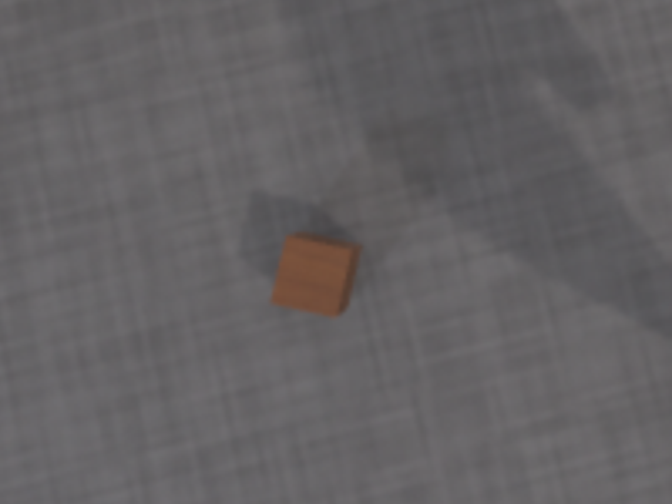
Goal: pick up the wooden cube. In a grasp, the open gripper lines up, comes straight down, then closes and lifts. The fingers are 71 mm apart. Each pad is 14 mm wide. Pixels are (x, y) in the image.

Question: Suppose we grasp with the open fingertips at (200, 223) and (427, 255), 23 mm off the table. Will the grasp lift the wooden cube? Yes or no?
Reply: No
